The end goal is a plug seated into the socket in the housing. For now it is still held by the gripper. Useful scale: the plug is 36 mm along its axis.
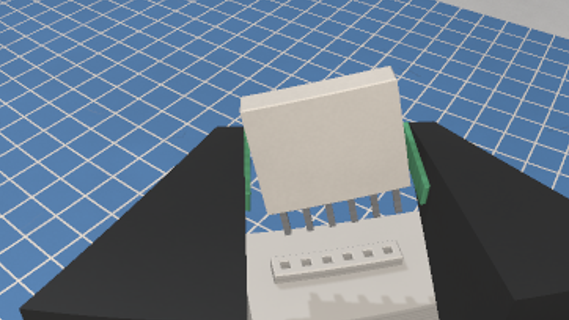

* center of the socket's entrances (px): [338, 257]
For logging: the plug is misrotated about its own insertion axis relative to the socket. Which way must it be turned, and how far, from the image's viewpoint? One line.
counterclockwise 7.4 degrees
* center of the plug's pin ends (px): [343, 222]
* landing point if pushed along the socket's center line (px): [338, 257]
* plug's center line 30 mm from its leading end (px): [322, 114]
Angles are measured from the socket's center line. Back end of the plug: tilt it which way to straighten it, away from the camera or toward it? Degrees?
Toward the camera, 3.5°
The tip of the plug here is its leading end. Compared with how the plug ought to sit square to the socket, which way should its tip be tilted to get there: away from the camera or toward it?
Away from the camera
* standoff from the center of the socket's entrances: 12.6 mm
